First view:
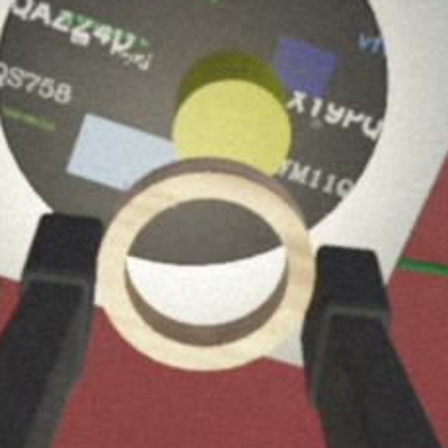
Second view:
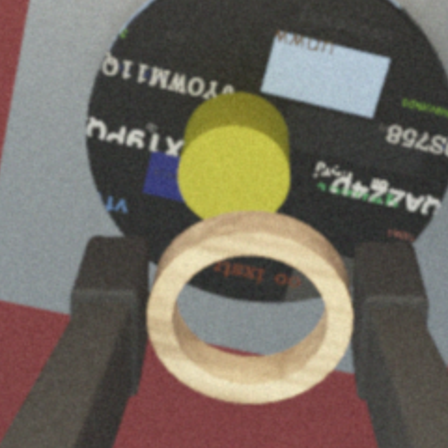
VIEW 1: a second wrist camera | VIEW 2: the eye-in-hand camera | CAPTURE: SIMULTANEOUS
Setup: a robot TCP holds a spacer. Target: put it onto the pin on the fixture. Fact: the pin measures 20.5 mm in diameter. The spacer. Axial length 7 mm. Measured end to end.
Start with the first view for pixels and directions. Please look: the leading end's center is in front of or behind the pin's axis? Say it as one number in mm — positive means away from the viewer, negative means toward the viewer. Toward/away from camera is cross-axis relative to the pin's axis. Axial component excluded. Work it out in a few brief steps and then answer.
The first view: leading end at (206, 253), pin at (231, 135)
The second view: leading end at (251, 295), pin at (234, 177)
Let g be the gap along the axis, d the offset away from the first view's camera, and s the offset to the right in the first view
s ≈ -4.2 mm
In the first view it looks 16.2 mm out along the axis: 0.37 g + 0.93 d + 0.03 s = 16.2
In the second view it looks 17.1 mm out along the axis: 0.43 g - 0.89 d + 0.18 s = 17.1
Solving: g = 42.7 mm, d = 0.6 mm
Final answer: 0.6
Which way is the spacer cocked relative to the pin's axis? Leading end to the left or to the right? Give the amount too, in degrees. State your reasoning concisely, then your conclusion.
Leading end at (206, 253)
10 mm back along its center line: (207, 286)
If it were straight, that would be at (205, 288)
The difference has a component of 1.3 px to the right
At about 7.64 px/mm, that's 1.3 / 7.64 = 0.2 mm
Its rear end leans asin(0.2 / 10) = 1° that way, so its leading end points to the left
Final answer: left, 1°
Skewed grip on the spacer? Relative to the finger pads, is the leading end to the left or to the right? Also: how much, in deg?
left, 1°
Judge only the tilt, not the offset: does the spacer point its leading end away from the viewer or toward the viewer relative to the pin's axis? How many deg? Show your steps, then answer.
If it were straight, the spacer would be seen about 27° from end-on
It's seen about 25° from end-on
Its rear end leans 27 - 25 = 2° toward the viewer, so its leading end points away from the viewer
Final answer: away, 2°
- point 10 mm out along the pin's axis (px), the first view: (232, 158)
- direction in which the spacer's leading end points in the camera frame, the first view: [-0.07, -0.31, 0.95]
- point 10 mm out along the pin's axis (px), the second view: (232, 202)
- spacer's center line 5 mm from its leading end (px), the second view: (250, 315)
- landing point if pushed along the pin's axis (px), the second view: (256, 172)
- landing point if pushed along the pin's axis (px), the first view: (207, 139)
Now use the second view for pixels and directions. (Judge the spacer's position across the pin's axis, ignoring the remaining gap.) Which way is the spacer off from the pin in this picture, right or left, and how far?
Right, 4.0 mm
